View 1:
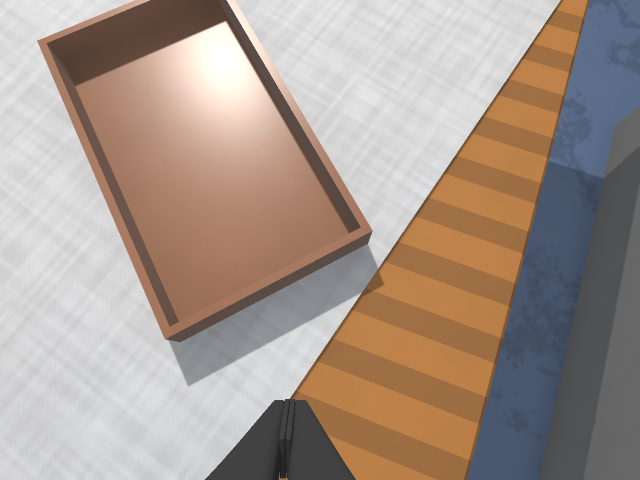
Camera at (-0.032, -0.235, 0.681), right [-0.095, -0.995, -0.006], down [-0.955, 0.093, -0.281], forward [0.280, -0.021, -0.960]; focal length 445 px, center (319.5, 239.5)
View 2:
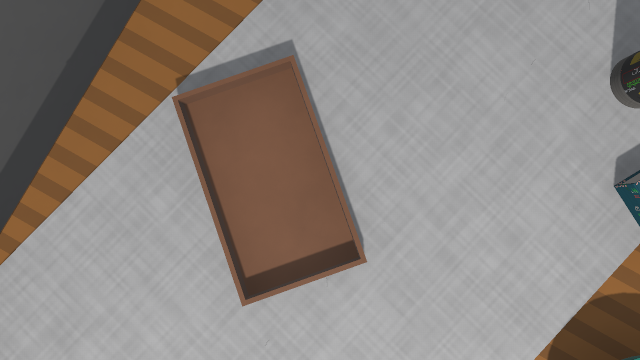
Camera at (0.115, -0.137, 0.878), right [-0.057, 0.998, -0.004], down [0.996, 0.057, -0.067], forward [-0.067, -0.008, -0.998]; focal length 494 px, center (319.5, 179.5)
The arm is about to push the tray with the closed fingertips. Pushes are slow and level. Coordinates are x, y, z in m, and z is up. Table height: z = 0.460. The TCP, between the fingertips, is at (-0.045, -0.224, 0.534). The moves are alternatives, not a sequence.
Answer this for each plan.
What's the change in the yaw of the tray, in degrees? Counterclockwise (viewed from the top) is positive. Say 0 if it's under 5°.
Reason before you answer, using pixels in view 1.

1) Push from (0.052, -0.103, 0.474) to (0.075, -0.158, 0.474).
Center of mass: (201, 144)
Path: (38, 219) to (152, 166)
Looking along the push, its line passes 0.004 m right of the center of mass.
That leaves almost no lever to turn it.
Answer: 0

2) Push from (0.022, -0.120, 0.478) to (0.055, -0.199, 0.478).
Center of mass: (201, 144)
Path: (65, 274) to (232, 192)
Looking along the push, its line passes 0.039 m right of the center of mass.
Pushing on the right turns it counterclockwise.
Answer: 27

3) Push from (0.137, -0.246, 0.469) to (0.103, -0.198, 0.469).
Center of mass: (201, 144)
Path: (312, 58) to (230, 117)
Looking along the push, its line passes 0.001 m right of the center of mass.
That leaves almost no lever to turn it.
Answer: 0

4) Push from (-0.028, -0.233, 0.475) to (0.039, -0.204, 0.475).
Center of mass: (201, 144)
Path: (315, 360) to (244, 226)
The line of the push goes through the center of mass.
That leaves almost no lever to turn it.
Answer: 0

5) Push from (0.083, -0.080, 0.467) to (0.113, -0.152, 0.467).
Center of mass: (201, 144)
Path: (7, 172) to (145, 110)
Looking along the push, its line passes 0.033 m left of the center of mass.
Pushing on the left turns it clockwise.
Answer: -16
